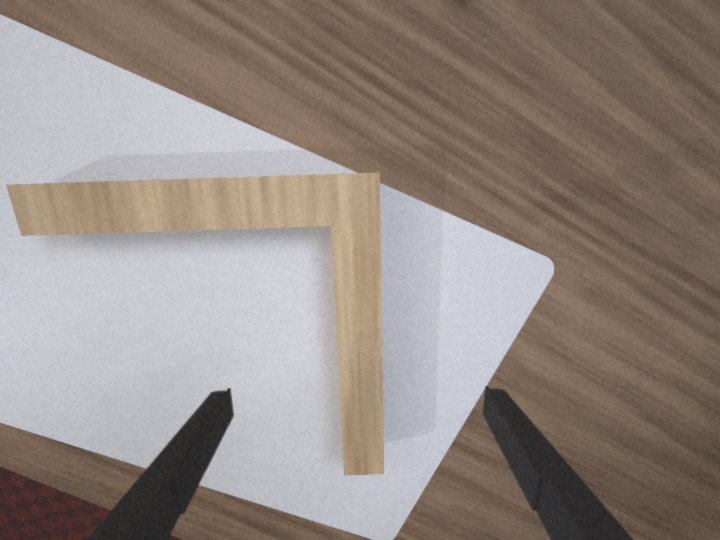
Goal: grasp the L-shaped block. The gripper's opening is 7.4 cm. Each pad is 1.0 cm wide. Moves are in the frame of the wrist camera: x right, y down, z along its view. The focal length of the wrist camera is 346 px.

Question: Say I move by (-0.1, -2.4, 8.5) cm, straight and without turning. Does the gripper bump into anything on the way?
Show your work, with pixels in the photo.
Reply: Path of the gripper's tip: (358, 400) to (357, 297)
Height above the table: 7.9 cm to -0.9 cm
After 7.9 cm, a finger hits the table at (430, 294).
Answer: Yes.

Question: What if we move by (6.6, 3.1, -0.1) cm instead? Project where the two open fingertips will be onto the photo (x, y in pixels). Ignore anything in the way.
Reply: (455, 507) and (707, 505)

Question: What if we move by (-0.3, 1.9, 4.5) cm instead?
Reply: (264, 407) and (439, 405)

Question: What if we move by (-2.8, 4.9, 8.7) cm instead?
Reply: (240, 431) and (376, 430)

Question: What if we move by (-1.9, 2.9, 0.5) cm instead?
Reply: (176, 490) and (415, 488)

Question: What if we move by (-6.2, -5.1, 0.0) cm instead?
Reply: (21, 229) and (273, 228)

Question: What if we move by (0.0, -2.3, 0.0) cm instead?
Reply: (232, 322) and (483, 320)

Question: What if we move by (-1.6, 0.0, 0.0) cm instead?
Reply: (178, 401) and (429, 399)
